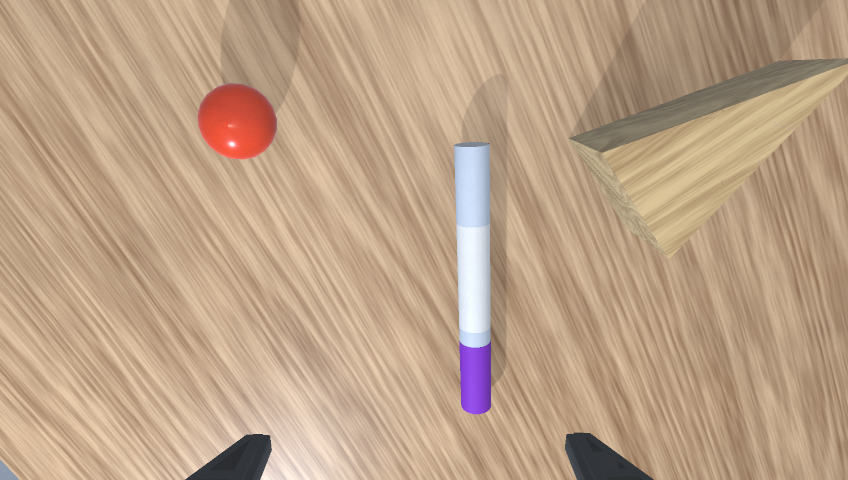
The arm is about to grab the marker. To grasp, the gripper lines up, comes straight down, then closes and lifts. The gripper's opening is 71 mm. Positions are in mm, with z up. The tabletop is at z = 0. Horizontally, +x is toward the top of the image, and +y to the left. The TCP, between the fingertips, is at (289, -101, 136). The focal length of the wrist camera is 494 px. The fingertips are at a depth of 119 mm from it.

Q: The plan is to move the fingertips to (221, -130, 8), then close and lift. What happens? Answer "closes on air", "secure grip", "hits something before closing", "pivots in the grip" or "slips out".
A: secure grip
